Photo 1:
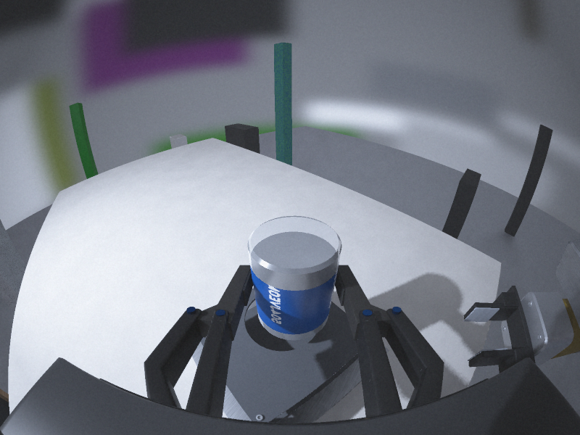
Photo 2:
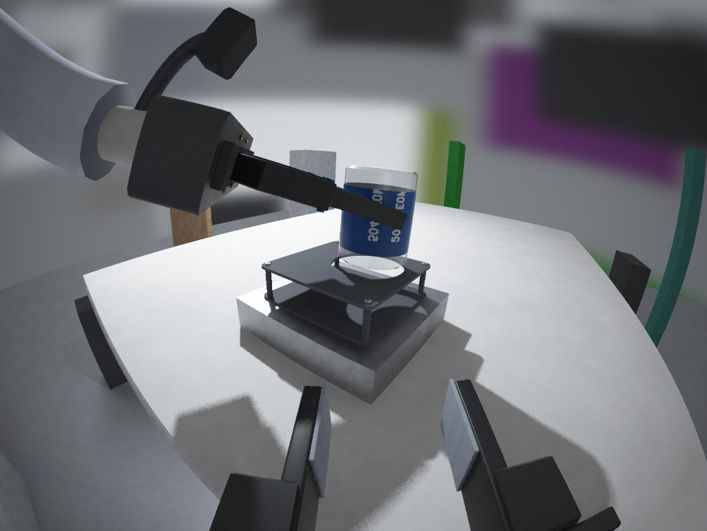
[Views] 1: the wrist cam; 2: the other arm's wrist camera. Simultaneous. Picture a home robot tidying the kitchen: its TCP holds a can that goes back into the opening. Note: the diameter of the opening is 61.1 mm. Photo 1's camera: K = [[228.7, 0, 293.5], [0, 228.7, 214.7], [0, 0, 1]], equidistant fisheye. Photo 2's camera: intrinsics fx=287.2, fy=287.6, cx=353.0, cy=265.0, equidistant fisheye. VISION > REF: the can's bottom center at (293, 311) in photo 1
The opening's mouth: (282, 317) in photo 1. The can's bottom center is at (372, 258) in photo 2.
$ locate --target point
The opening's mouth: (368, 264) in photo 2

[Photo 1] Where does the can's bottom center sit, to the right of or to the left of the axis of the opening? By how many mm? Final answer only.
right, 9 mm

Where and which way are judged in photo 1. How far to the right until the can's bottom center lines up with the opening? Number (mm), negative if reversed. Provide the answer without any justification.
-9

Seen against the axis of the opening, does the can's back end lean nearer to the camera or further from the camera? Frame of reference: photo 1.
further

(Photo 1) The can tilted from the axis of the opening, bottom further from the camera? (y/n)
no
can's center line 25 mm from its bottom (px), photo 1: (293, 290)
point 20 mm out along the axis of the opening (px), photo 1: (281, 303)
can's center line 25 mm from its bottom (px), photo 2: (375, 227)
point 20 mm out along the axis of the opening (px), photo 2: (369, 241)
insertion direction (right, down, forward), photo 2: [-0.05, 0.94, 0.35]
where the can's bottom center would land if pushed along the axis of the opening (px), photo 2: (371, 268)
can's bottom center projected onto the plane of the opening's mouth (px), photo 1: (293, 317)
